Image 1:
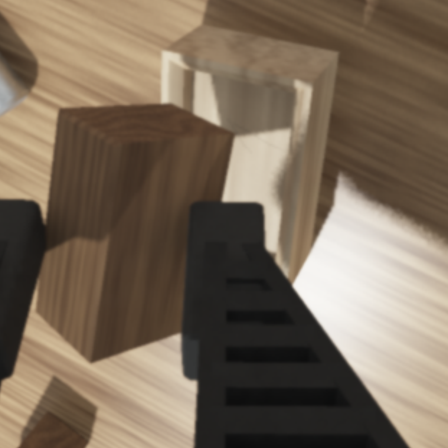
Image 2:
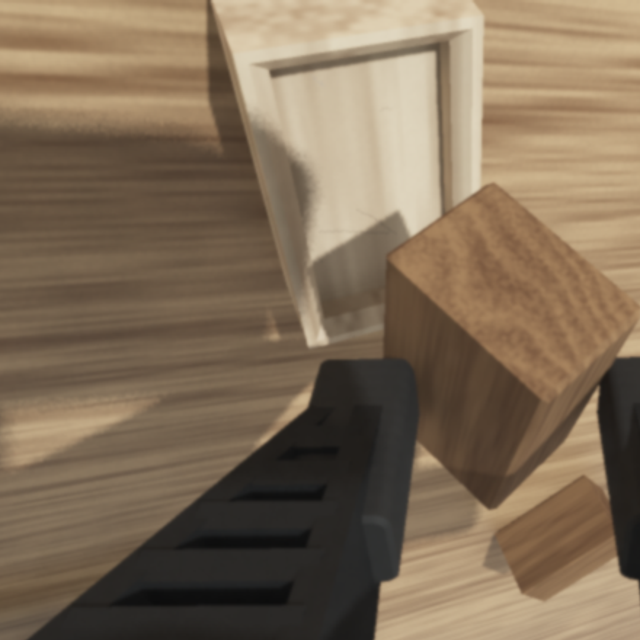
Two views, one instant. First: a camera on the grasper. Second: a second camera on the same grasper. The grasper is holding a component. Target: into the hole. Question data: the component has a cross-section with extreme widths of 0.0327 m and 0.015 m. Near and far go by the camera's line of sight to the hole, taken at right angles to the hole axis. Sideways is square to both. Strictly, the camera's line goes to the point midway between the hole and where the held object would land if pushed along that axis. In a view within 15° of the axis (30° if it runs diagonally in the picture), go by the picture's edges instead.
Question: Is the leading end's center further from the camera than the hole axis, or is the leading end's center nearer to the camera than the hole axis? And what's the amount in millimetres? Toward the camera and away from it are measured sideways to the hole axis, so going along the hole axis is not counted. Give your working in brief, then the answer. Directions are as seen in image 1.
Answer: Image 1: leading end at (187, 215), hole at (226, 182)
Image 2: leading end at (426, 305), hole at (383, 207)
Let g be the gap along the axis, d the offset away from image 1's camera, and s the offset to the right in image 1
s ≈ -1.4 mm
In image 1 it looks 8.1 mm out along the axis: 0.6 g + 0.8 d + 0.01 s = 8.1
In image 2 it looks 12.2 mm out along the axis: 0.64 g - 0.52 d - 0.57 s = 12.2
Solving: g = 16.2 mm, d = -2.0 mm
=> nearer, 2.0 mm

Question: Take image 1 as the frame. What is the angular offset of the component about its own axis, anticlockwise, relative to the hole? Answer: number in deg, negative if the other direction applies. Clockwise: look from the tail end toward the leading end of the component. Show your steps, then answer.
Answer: Across its leading end, its midline runs from (171, 301) to (204, 121)
Matched to the hole, that would run from (171, 300) to (204, 121)
So it's rolled about 1° anticlockwise
=> 1

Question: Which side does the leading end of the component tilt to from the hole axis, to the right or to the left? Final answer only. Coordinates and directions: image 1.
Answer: right
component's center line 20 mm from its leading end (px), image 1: (79, 235)
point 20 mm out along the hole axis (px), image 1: (176, 240)
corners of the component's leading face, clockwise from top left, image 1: (175, 107), (234, 135), (198, 321), (146, 282)
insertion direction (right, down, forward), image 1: [0.37, -0.44, 0.82]
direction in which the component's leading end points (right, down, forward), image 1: [0.70, -0.09, 0.71]
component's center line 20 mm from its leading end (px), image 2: (550, 418)
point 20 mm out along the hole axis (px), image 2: (436, 313)
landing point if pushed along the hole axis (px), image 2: (386, 221)
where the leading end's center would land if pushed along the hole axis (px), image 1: (226, 170)
